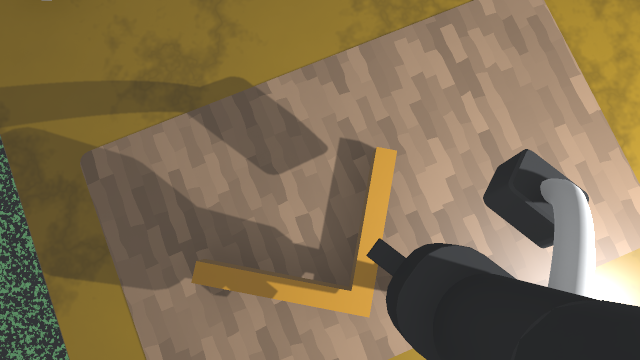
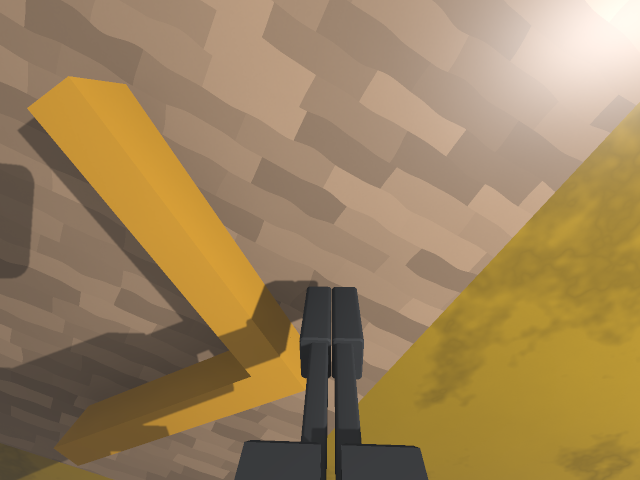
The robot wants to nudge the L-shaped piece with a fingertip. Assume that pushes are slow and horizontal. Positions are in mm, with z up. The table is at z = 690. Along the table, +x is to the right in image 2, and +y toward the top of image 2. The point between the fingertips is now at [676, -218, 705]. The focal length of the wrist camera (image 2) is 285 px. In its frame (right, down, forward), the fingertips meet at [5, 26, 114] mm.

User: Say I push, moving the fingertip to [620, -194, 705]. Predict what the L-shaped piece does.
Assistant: It slides, and turns counterclockwise by about 15° (seen from above).

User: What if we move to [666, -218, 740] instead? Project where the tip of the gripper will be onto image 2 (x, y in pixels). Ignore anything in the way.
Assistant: [296, 374]

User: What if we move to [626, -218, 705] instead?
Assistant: [210, 301]

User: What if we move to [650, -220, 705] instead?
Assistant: [267, 306]
